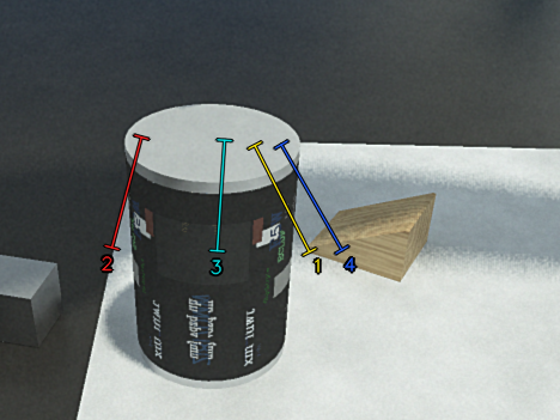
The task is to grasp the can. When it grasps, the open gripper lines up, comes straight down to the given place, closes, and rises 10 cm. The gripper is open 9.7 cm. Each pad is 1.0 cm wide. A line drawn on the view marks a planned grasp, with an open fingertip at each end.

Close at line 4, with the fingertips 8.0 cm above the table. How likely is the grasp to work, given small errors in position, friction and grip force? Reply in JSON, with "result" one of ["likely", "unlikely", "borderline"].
{"result": "unlikely"}
